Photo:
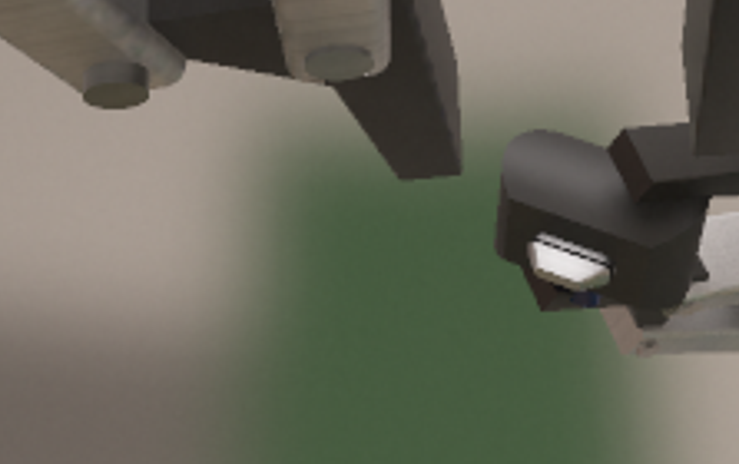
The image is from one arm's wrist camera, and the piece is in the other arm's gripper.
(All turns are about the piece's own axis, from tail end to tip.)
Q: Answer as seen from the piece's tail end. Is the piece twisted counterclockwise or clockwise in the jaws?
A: clockwise
